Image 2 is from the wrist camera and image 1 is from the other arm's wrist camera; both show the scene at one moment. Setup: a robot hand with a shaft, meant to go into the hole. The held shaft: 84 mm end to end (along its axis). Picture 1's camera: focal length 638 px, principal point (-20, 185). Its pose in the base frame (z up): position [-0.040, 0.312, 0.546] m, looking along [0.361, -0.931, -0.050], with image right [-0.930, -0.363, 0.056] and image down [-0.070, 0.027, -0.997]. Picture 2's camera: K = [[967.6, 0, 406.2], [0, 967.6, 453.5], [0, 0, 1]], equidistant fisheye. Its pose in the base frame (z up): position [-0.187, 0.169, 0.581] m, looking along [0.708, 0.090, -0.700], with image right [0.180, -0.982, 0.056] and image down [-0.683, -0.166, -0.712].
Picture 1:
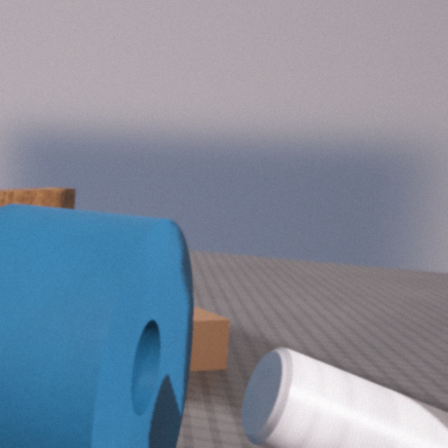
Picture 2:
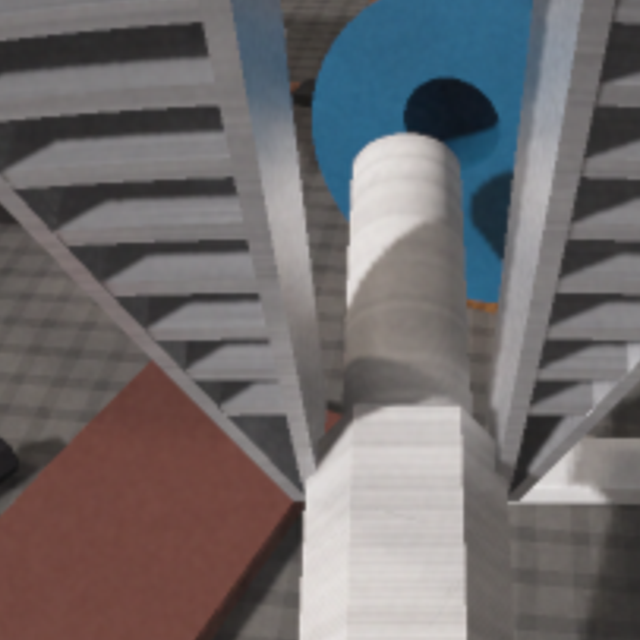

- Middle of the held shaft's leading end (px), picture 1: (261, 392)
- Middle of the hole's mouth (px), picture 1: (146, 367)
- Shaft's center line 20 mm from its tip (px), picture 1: (377, 439)
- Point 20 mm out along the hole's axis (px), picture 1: (258, 392)
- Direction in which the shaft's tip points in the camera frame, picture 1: [-0.92, -0.36, 0.15]
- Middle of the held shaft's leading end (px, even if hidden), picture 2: (406, 167)
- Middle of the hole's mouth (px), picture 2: (451, 124)
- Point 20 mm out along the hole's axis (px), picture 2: (412, 169)
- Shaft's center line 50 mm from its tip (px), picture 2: (406, 436)
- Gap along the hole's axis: 21 mm
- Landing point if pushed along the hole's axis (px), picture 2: (447, 121)
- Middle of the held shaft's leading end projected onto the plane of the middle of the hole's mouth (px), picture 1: (145, 366)
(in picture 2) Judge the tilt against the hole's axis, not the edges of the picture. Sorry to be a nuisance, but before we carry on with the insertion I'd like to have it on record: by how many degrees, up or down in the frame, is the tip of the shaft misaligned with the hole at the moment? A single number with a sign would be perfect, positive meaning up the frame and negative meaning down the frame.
+19°
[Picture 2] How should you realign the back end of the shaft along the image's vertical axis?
Tilt it up
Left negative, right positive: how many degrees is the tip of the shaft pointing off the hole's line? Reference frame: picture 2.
-19°
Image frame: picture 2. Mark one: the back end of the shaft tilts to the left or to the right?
right
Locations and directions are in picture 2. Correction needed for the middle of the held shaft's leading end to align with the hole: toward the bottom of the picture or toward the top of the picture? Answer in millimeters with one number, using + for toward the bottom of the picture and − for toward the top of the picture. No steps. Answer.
0
